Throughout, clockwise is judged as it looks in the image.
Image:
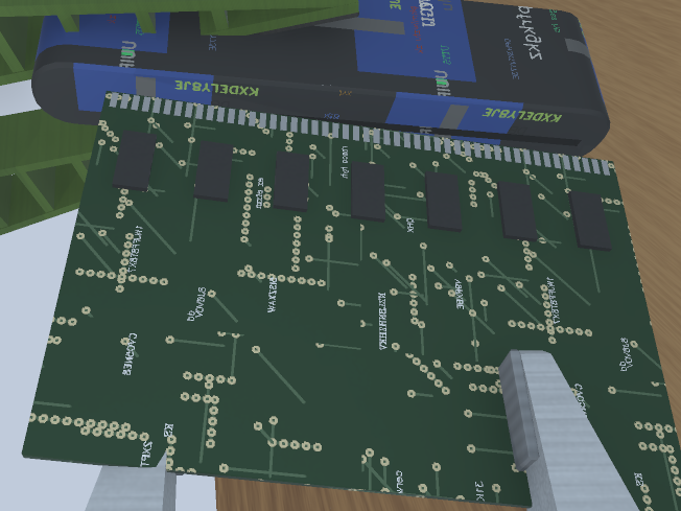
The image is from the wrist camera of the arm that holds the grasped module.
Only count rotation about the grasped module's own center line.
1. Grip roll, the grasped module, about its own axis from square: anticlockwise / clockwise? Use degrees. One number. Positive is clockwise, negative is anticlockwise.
9
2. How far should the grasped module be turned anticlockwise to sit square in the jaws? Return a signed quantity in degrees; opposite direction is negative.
9
